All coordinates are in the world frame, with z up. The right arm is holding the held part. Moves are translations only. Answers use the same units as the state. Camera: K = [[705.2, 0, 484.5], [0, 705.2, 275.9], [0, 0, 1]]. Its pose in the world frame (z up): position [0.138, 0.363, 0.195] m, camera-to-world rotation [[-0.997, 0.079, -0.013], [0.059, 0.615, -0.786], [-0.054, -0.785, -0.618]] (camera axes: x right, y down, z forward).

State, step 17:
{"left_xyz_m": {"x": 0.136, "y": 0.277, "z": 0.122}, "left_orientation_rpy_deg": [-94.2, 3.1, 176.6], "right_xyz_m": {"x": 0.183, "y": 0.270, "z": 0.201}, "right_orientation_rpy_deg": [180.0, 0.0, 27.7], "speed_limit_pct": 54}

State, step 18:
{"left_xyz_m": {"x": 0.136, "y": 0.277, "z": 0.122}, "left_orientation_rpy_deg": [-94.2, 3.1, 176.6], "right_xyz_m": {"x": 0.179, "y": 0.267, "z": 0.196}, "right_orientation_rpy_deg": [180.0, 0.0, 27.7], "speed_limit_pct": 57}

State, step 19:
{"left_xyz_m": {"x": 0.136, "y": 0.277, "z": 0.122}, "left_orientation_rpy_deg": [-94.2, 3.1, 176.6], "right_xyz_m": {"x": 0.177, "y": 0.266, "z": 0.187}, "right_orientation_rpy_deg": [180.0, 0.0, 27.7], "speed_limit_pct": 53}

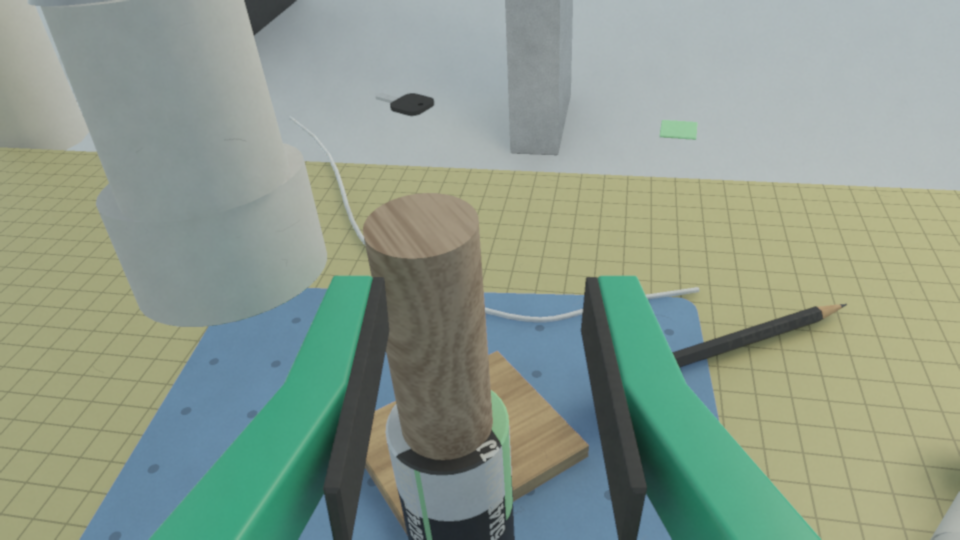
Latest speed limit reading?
53%
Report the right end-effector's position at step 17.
{"x": 0.183, "y": 0.270, "z": 0.201}
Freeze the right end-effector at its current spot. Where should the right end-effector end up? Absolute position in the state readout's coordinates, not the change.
{"x": 0.177, "y": 0.266, "z": 0.187}
